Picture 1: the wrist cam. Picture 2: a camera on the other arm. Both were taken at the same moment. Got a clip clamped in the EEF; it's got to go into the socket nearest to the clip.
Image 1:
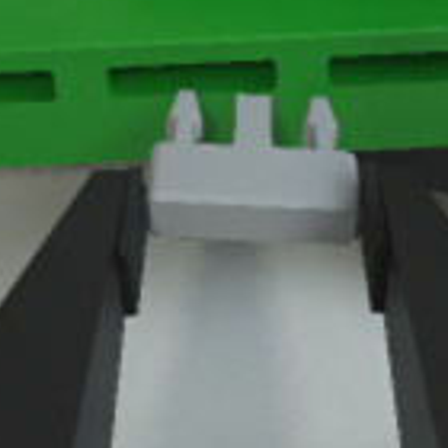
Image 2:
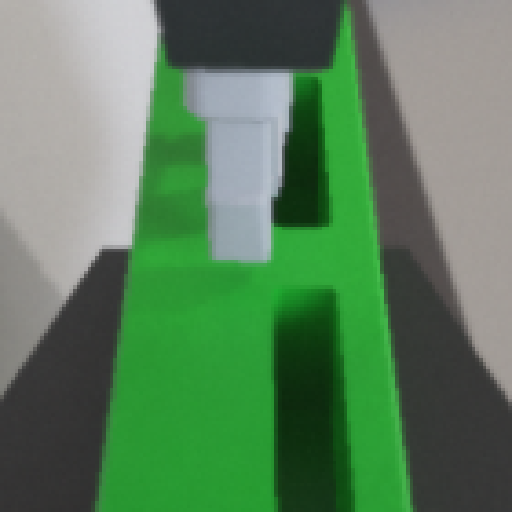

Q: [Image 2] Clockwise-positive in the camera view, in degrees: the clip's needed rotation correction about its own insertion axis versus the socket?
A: -6°
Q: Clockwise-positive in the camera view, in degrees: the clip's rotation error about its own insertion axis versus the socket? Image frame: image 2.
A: 6°
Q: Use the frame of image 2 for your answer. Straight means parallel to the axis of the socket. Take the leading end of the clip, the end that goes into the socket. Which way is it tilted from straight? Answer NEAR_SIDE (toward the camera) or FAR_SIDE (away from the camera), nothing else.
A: NEAR_SIDE
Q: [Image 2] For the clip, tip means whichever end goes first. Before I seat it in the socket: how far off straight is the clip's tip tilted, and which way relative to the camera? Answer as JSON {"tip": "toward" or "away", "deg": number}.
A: {"tip": "toward", "deg": 2}
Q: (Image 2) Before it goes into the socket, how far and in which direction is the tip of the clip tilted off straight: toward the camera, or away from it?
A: 2° toward the camera
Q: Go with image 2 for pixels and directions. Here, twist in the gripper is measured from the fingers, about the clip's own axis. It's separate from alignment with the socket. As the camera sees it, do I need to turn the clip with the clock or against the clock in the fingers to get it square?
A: against
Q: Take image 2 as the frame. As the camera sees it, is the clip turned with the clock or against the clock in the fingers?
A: with
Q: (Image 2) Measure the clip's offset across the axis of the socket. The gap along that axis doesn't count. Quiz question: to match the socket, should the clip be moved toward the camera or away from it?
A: Away from it
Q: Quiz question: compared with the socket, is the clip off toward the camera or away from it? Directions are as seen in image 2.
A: Toward it
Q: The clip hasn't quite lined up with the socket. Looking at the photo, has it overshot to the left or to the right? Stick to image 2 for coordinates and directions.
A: It has overshot to the left.
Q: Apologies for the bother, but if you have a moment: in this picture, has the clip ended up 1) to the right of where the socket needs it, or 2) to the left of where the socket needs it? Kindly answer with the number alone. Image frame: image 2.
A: 2
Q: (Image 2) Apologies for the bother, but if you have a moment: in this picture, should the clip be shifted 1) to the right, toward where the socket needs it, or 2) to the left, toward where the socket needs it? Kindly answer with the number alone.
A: 1
